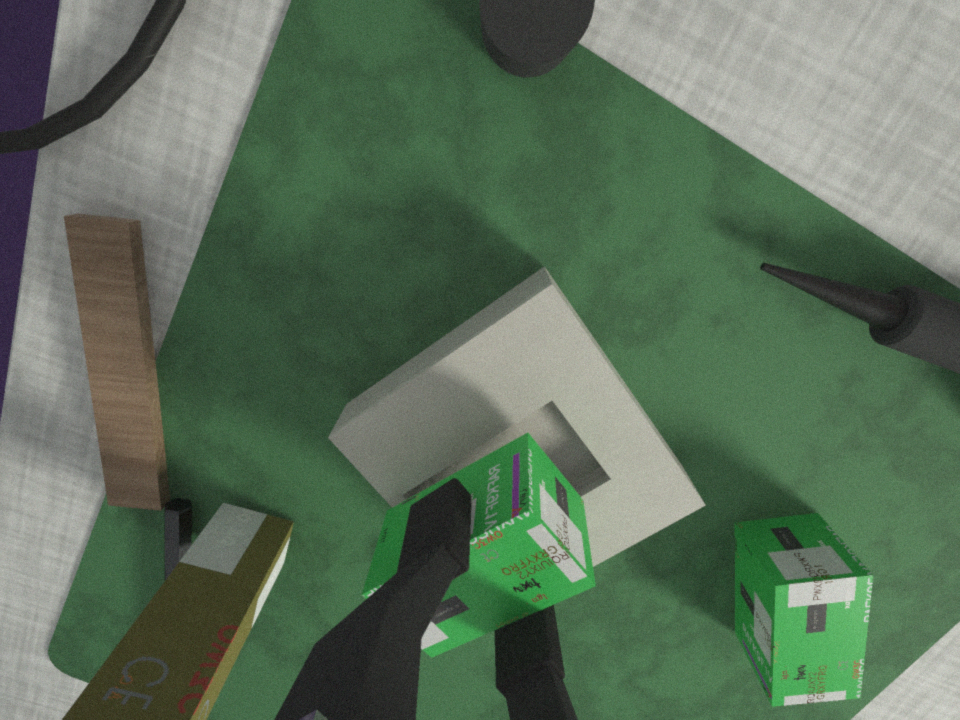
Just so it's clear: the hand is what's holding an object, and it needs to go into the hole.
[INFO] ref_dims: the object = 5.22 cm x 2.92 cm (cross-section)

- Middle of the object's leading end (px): (483, 505)
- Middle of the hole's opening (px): (505, 487)
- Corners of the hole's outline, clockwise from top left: (402, 495), (552, 400), (611, 479), (464, 564)
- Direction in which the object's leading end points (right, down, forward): [0.06, -0.45, 0.89]
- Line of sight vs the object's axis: 42°
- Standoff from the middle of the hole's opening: 3.8 mm
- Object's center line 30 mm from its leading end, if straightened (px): (481, 576)
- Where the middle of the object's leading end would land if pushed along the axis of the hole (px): (483, 498)
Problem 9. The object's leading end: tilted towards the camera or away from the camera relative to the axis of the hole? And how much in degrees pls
Towards, 6°
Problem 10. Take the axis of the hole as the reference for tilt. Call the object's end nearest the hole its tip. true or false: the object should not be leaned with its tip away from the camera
false
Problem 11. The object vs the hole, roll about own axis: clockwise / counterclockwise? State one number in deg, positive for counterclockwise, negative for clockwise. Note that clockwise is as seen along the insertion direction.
0
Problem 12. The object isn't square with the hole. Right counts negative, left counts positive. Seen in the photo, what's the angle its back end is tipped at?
3°
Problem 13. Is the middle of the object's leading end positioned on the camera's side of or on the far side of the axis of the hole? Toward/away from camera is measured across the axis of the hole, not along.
Far side
